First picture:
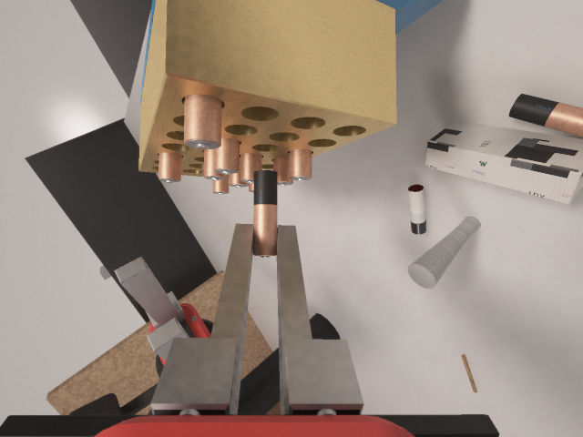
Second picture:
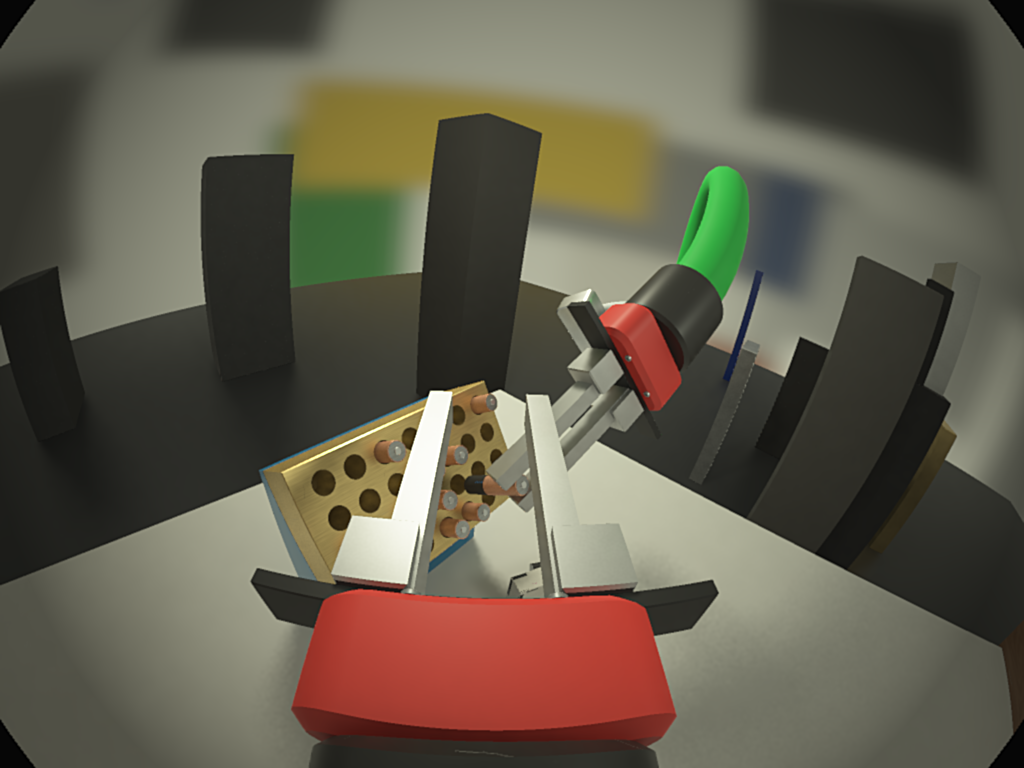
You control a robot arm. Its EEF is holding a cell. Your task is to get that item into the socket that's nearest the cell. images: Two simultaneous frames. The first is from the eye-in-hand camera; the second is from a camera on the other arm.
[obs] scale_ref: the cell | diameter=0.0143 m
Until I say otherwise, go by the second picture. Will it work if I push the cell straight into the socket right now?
Yes. It's lined up and straight, so guide it straight in.
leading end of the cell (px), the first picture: (265, 172)
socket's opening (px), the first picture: (265, 147)
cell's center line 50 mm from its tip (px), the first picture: (265, 255)
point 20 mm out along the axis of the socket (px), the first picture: (265, 180)
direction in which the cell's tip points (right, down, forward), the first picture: [0.00, -1.00, 0.05]
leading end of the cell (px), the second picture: (470, 484)
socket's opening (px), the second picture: (458, 484)
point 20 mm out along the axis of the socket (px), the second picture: (475, 484)
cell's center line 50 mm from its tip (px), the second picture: (522, 485)
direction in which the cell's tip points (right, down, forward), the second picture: [-0.75, 0.18, 0.64]
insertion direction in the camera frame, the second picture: [-0.75, 0.18, 0.64]
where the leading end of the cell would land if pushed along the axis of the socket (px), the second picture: (458, 484)
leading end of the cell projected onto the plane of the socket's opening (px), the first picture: (265, 148)
